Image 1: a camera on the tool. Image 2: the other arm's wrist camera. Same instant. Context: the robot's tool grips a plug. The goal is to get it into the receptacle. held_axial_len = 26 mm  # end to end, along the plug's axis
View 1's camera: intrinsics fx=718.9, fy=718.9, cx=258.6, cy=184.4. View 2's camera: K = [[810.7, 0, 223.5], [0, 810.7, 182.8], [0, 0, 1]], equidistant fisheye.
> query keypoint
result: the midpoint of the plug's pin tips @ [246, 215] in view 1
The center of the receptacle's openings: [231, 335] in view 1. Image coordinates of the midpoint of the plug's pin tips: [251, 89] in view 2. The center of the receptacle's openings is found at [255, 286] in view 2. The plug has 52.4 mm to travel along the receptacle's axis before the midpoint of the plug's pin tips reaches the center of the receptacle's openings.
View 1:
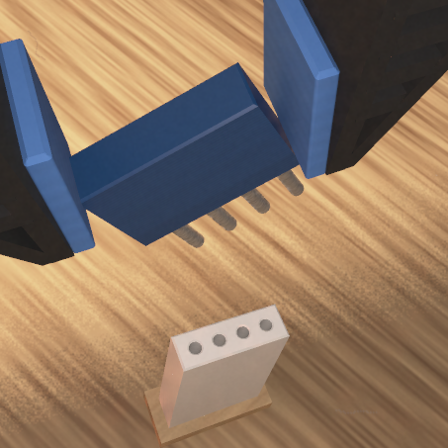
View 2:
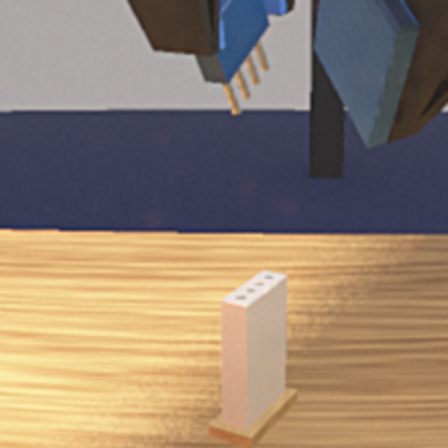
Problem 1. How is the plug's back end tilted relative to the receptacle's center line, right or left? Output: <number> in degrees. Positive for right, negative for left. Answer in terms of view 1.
-26
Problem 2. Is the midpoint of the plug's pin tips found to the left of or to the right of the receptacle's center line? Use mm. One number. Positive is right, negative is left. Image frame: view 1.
-3.9
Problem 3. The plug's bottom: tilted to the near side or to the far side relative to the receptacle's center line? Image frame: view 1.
far side
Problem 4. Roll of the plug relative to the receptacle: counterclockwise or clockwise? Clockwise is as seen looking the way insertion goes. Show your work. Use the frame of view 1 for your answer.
Across its bottom, its midline runs from [192, 243] to [302, 185]
Matched to the receptacle, that would run from [193, 246] to [301, 183]
So it's rolled about 3° clockwise
Answer: clockwise
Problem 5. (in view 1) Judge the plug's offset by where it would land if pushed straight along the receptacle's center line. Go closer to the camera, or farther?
Farther.
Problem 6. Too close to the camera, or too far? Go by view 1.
Too close.
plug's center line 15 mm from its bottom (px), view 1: [199, 172]
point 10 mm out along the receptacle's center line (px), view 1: [239, 314]
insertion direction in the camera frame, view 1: [-0.18, 0.57, 0.80]
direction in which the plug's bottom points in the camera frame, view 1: [0.35, 0.37, 0.86]
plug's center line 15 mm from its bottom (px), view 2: [233, 38]
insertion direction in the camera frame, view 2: [0.01, 0.96, 0.27]
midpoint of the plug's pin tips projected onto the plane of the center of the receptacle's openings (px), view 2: [252, 299]
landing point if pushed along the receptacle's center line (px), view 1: [201, 361]
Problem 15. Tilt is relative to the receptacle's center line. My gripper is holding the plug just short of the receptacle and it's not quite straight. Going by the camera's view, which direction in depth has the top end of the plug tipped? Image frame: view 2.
Toward the camera
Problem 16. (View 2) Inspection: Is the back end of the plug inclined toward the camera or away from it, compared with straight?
The back end is inclined 29° toward the camera.
